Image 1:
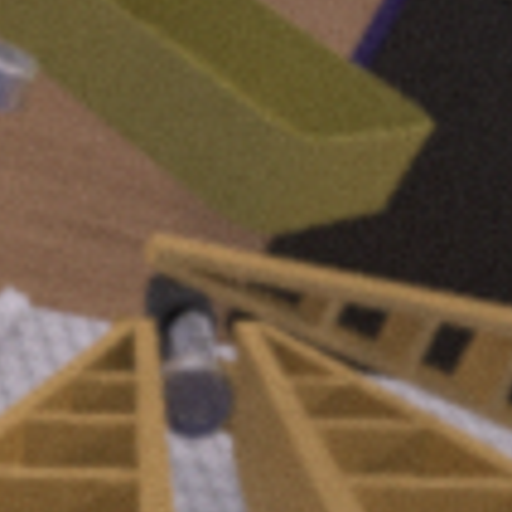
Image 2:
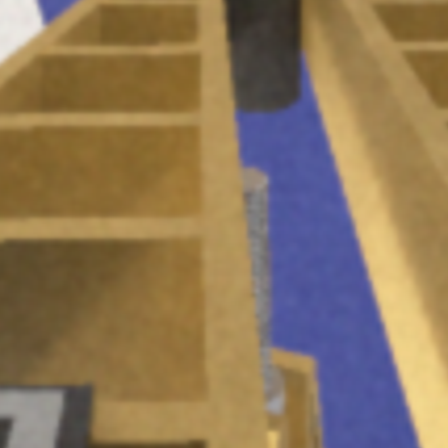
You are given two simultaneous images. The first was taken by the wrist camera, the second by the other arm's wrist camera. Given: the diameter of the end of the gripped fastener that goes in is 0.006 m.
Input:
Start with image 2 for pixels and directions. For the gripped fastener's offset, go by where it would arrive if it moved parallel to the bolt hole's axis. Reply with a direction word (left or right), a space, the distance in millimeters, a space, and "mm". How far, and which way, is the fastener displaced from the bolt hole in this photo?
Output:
left 2 mm
